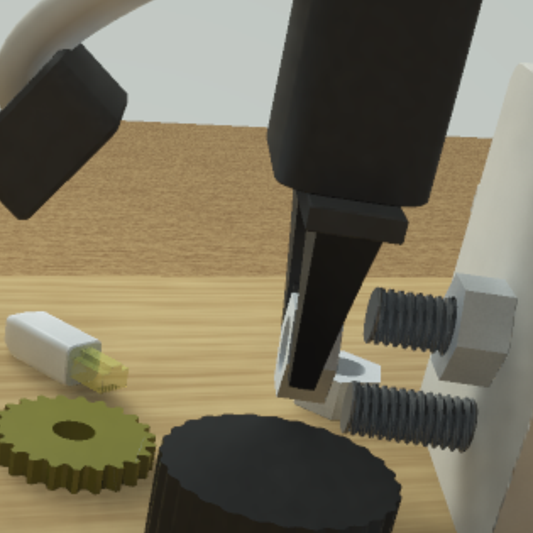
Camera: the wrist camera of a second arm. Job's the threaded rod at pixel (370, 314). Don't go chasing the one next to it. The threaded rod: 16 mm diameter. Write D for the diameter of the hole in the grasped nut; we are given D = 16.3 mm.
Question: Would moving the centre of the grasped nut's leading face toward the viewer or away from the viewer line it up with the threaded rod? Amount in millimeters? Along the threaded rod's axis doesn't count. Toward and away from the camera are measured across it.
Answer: Hard to tell from this view: somewhere between 10.0 mm toward and 1.0 mm away. I'd look again from closer, or from another side.
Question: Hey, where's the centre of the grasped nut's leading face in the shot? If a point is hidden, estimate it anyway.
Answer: [332, 351]
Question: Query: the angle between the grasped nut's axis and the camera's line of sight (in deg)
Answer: 81°
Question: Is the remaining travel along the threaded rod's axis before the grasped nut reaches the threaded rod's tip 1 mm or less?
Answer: No
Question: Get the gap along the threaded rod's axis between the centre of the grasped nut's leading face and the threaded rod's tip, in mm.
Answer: 7.2 mm
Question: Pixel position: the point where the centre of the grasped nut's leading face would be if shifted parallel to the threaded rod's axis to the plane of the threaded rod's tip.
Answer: [358, 355]
